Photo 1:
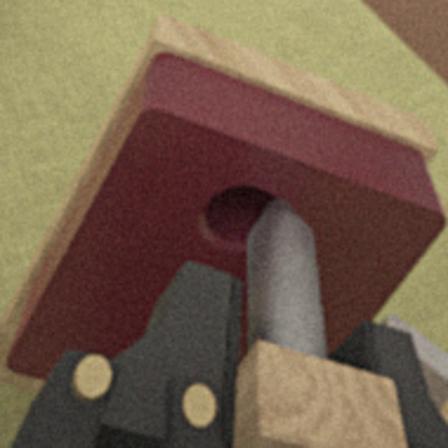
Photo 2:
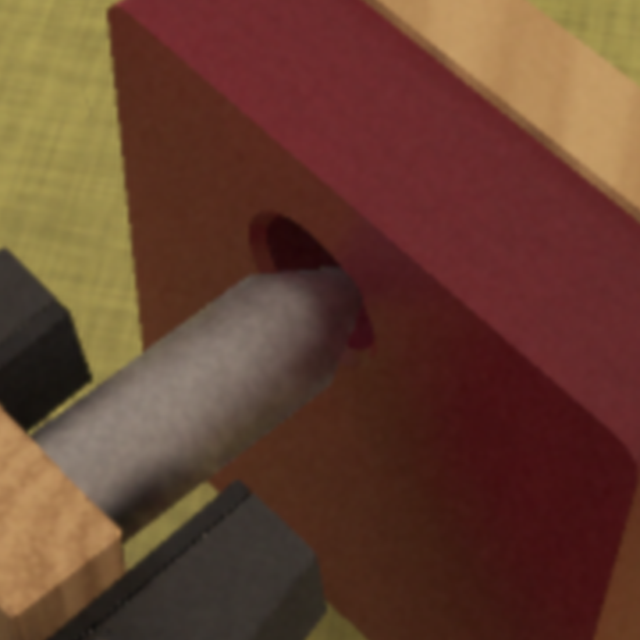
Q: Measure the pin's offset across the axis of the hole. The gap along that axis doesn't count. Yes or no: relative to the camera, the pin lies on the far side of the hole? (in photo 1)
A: No

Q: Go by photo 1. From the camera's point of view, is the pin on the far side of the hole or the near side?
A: The near side

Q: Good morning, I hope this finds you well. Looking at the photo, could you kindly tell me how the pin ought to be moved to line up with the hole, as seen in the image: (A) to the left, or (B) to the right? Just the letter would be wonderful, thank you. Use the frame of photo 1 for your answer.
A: A
